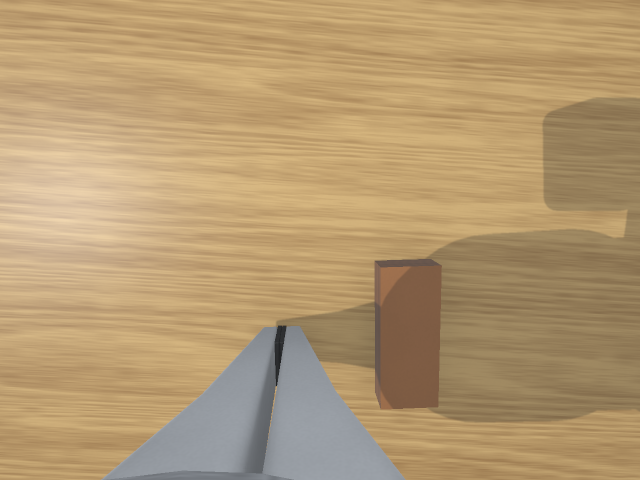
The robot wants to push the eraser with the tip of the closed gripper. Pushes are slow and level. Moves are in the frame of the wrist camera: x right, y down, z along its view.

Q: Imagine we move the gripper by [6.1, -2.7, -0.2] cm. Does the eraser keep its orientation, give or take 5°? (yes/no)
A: no

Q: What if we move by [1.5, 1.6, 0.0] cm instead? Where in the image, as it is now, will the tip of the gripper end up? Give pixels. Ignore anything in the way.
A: [319, 384]
